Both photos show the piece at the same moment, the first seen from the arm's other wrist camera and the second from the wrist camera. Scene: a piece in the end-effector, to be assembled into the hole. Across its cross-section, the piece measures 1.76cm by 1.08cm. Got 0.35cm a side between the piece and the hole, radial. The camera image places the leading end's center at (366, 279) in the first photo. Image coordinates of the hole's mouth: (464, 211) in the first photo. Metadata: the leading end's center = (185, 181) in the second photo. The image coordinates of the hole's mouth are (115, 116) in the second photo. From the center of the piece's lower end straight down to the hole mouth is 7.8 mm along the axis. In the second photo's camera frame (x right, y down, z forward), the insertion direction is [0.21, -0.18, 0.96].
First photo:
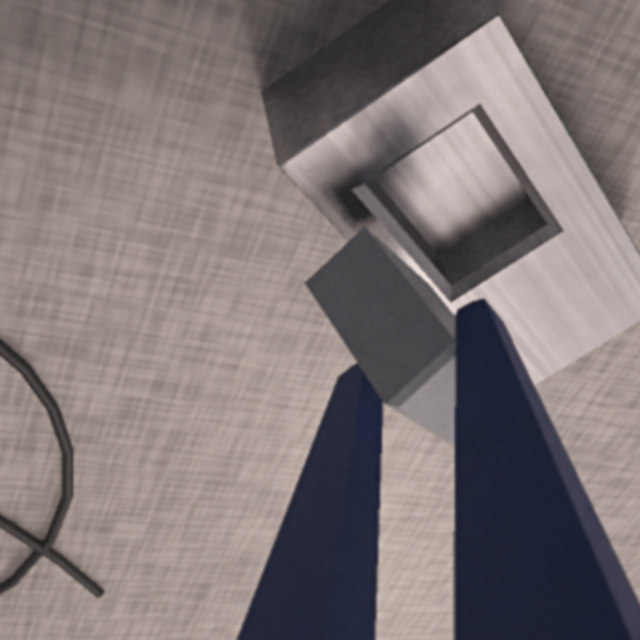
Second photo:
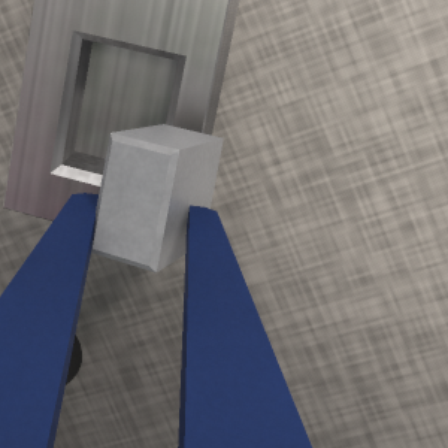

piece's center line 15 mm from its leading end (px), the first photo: (420, 350)
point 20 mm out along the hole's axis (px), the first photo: (507, 299)
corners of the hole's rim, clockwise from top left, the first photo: (367, 190), (475, 117), (551, 230), (454, 292)
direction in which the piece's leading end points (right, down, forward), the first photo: [-0.50, -0.60, 0.63]
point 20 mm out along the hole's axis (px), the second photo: (83, 152)
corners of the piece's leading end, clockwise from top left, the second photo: (169, 130), (219, 141), (201, 234), (152, 220)
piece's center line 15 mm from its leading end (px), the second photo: (154, 193)
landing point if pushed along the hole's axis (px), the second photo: (192, 165)
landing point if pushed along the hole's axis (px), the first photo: (356, 245)
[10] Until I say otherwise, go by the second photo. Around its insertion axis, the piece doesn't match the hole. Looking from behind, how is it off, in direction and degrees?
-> Counter-clockwise by 3°
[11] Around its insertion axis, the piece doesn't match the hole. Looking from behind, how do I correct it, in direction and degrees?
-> Clockwise by 3°
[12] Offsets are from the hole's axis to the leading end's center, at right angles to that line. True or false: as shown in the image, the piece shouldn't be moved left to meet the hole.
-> False
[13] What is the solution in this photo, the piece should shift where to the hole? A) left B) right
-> A
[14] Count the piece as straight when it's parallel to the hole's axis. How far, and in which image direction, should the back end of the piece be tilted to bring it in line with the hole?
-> 9° to the right
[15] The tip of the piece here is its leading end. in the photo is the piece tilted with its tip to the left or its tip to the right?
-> right
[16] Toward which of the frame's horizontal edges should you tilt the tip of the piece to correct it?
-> Toward the top edge
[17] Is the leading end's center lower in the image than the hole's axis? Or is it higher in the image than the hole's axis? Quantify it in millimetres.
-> lower, 8 mm
